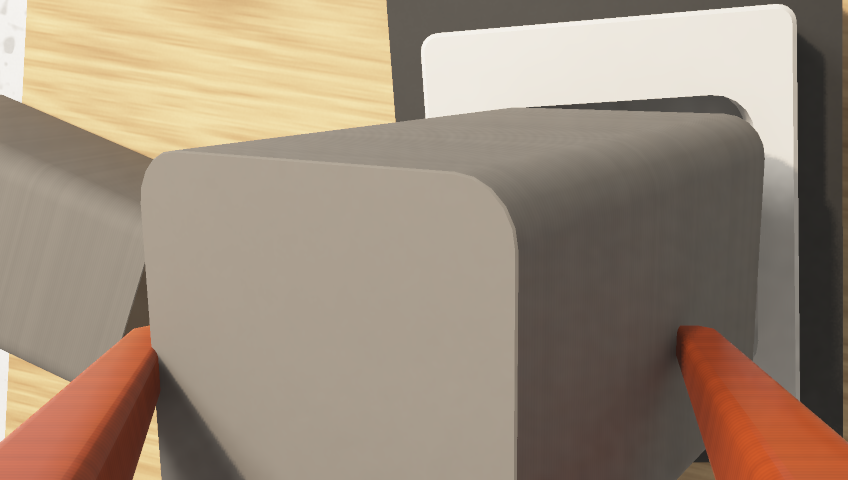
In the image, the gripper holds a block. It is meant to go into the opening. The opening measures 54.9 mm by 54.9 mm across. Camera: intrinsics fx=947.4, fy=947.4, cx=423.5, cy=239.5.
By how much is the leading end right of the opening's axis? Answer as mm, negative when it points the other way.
0.5
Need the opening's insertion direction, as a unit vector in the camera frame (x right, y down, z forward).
[0.22, -0.17, 0.96]
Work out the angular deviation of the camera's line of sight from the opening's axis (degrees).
10
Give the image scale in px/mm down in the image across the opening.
5.0
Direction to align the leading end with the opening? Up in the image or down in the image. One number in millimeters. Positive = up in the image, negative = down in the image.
0.3
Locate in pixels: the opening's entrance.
(608, 243)
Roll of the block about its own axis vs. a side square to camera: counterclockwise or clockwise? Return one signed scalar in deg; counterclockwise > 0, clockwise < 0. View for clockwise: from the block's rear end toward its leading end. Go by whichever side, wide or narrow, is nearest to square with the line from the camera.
-29
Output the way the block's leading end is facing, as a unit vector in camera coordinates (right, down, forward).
[0.57, -0.17, 0.80]
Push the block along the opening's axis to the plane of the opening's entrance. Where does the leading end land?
(610, 245)
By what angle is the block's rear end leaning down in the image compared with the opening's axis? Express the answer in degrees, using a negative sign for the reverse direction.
2
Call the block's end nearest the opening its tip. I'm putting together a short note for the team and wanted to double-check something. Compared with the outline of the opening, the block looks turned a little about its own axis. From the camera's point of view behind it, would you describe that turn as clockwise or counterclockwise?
Clockwise
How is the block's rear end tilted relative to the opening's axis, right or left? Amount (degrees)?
22 degrees left
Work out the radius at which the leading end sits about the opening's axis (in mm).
0.5
